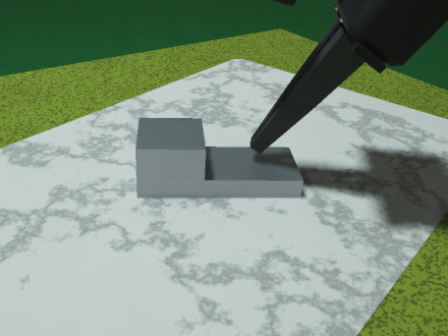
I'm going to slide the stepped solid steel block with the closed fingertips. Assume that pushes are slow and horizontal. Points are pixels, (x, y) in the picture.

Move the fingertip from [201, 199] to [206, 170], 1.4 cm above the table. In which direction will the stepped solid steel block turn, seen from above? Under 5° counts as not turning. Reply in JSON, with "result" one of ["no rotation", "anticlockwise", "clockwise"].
{"result": "anticlockwise"}
